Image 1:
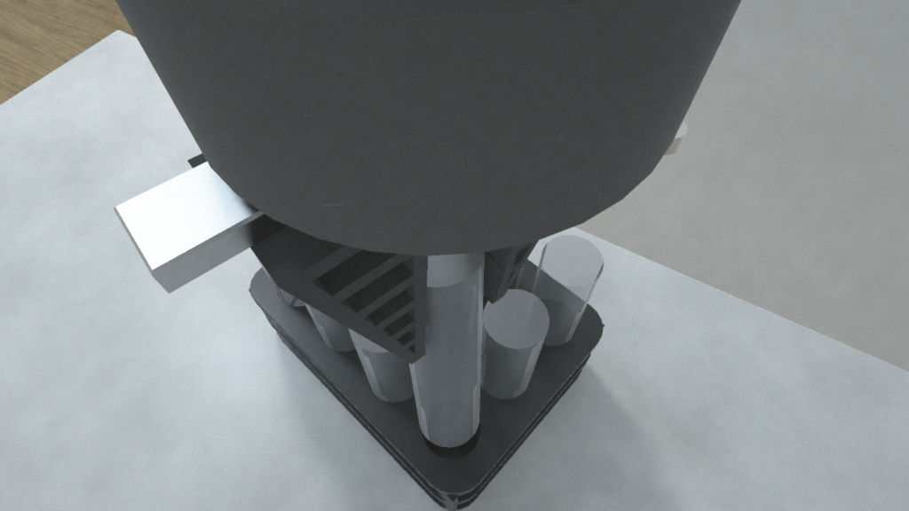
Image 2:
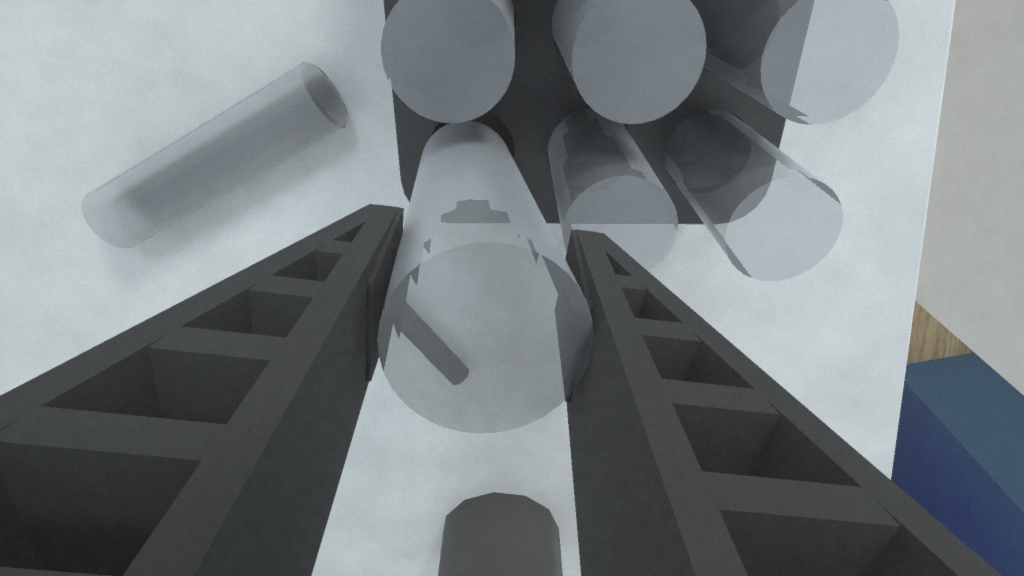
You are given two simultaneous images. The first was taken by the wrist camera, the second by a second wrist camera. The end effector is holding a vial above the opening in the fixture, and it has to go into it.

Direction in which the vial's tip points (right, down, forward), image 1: [0.02, 0.67, 0.74]
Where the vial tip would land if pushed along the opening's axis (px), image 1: [449, 428]
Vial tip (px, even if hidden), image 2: [466, 166]
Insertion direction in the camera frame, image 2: [0.00, -0.50, 0.86]
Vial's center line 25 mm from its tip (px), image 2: [468, 186]
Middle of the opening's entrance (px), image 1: [451, 428]
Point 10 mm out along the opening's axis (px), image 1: [451, 422]
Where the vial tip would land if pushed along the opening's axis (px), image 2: [469, 149]
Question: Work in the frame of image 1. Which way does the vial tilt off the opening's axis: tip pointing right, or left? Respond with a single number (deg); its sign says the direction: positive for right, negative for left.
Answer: 1
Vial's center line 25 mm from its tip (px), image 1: [447, 391]
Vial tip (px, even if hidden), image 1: [449, 418]
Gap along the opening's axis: 17 mm
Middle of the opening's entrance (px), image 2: [472, 151]
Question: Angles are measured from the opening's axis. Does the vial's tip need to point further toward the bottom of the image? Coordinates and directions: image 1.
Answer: No
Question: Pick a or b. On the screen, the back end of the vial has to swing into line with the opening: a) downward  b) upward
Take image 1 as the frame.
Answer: a
